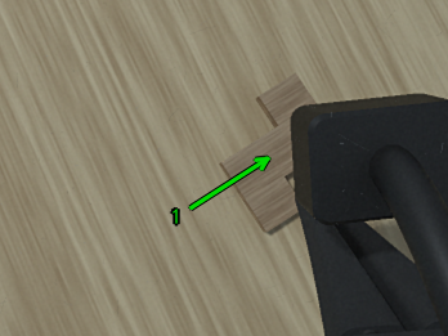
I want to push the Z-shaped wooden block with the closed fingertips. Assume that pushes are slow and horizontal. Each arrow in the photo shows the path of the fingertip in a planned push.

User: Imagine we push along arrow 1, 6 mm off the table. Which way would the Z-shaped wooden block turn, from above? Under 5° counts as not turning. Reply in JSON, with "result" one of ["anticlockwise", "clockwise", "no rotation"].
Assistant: {"result": "no rotation"}
